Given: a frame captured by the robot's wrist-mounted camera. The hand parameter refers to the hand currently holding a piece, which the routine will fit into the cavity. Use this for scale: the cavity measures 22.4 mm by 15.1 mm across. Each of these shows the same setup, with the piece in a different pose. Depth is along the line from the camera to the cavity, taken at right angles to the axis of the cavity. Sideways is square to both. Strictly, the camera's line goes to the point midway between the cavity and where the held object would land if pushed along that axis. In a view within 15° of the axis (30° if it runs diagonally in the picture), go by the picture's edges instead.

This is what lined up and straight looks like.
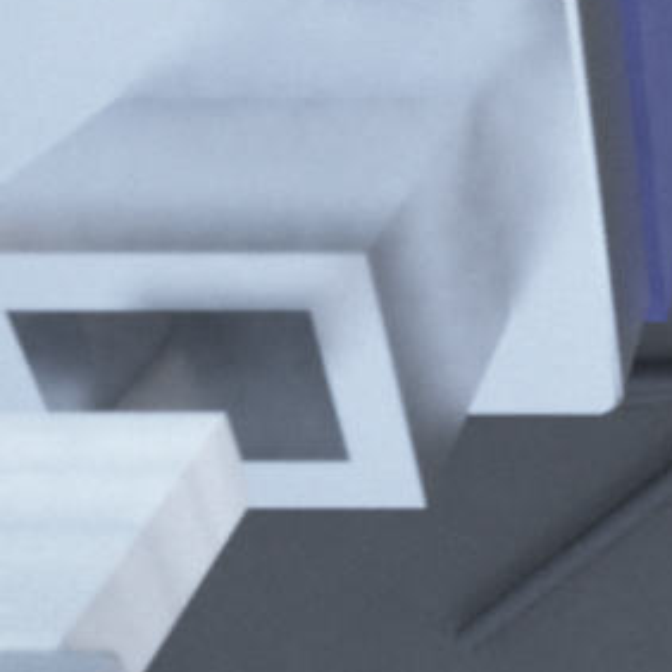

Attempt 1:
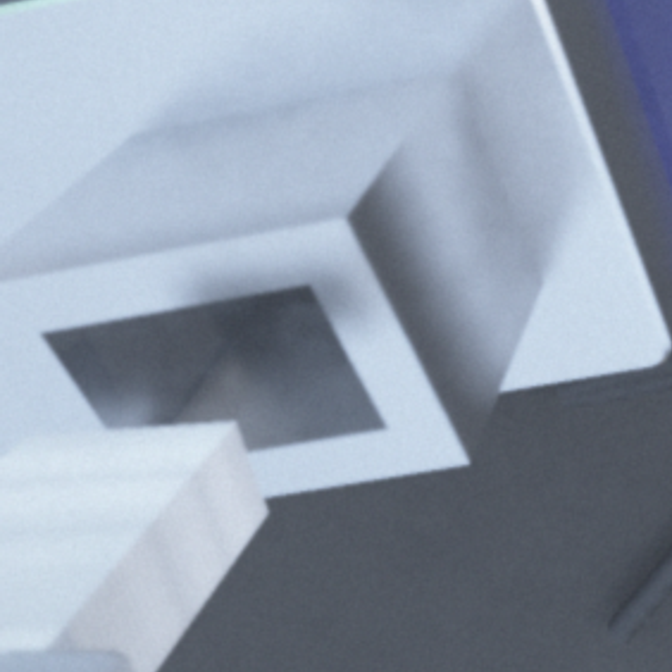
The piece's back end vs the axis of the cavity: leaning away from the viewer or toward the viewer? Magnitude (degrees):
Toward, 3 degrees

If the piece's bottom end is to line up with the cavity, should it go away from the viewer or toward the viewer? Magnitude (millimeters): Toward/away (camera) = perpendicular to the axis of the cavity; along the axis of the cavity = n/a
0 mm

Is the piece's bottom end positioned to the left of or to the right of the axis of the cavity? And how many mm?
0 mm

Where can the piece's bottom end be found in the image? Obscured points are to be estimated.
[156, 465]

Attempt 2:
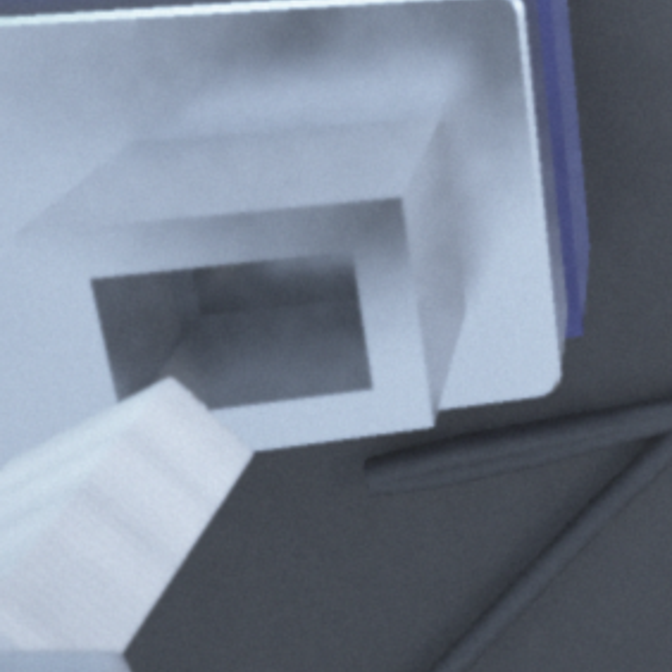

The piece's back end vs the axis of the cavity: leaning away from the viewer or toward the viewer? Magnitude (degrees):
Away, 15 degrees

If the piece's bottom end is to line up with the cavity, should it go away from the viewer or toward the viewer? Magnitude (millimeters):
Away, 6 mm

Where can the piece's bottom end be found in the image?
[138, 447]

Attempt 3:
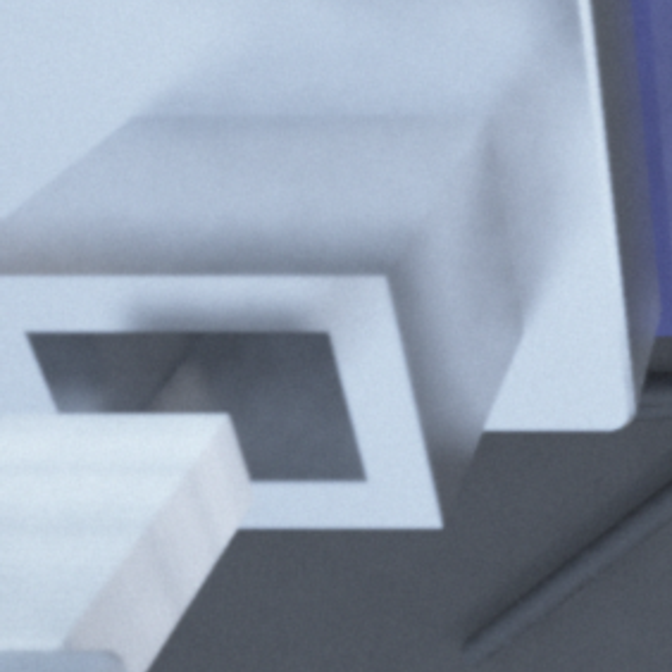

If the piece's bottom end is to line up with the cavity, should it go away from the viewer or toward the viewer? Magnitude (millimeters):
0 mm

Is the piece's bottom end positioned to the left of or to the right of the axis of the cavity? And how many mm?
Left, 2 mm

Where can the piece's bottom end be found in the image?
[141, 448]

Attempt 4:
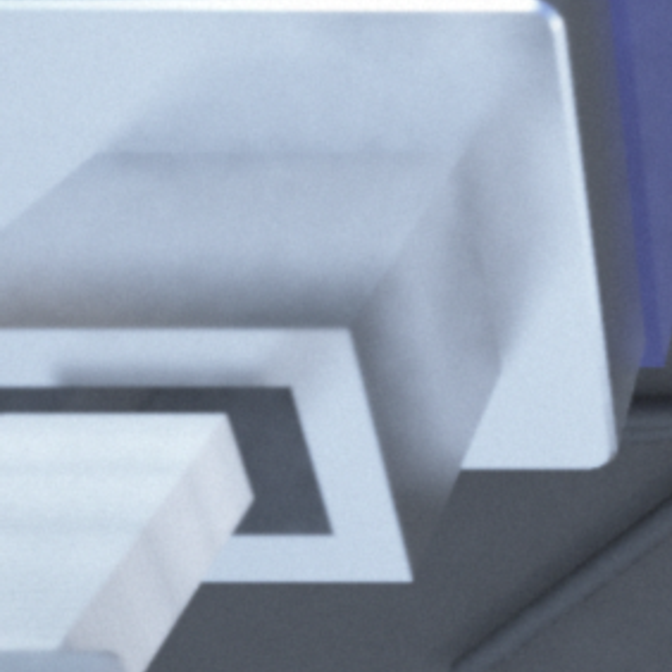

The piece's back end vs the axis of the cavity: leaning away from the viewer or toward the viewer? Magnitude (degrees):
0 degrees

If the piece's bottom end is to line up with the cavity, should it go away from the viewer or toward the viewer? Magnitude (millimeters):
Away, 2 mm

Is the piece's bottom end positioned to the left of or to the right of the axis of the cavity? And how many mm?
Left, 2 mm

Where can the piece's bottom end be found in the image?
[138, 447]
